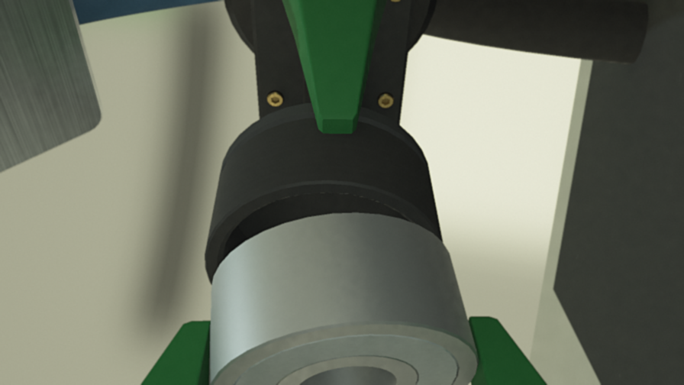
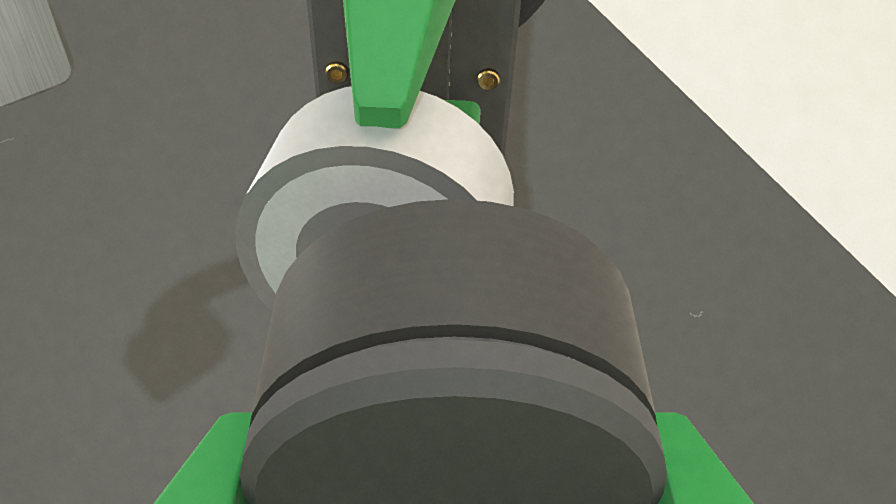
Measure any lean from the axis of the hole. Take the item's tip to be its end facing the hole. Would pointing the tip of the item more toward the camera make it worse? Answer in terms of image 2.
Yes
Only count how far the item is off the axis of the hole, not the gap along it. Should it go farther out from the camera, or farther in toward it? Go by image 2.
Farther in toward the camera, 2 mm.
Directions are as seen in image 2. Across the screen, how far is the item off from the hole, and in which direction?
11 mm to the left
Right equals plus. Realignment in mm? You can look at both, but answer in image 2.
11 mm
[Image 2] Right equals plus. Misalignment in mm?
-11 mm
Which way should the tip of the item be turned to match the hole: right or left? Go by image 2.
Right
